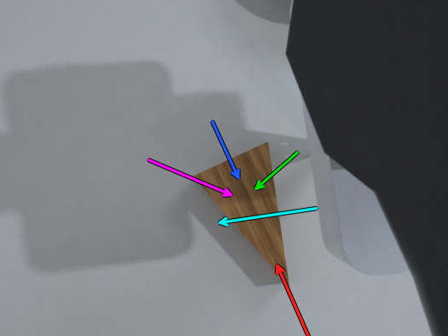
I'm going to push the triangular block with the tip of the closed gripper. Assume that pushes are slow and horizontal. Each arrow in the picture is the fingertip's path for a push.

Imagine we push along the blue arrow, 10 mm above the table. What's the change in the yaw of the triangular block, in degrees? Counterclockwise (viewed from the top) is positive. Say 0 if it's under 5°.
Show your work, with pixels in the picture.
The push goes from (212, 121) to (238, 177).
In the picture, it goes mostly down.
The center of mass is at (249, 201).
The push's line passes through the center of mass.
Pushing down, through the center of mass, slides it with almost no turn.
Answer: 0
